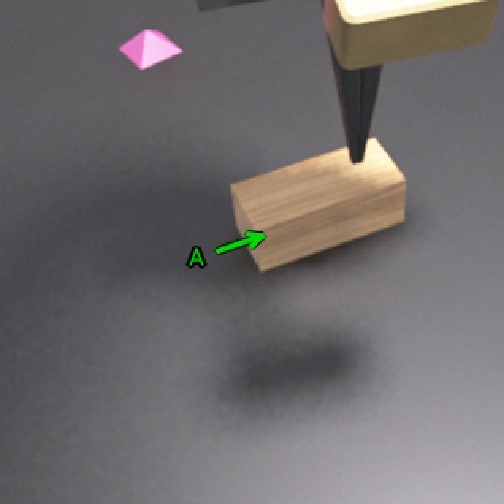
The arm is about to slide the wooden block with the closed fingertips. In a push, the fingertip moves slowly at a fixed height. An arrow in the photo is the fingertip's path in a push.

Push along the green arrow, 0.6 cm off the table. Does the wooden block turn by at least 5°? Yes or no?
No
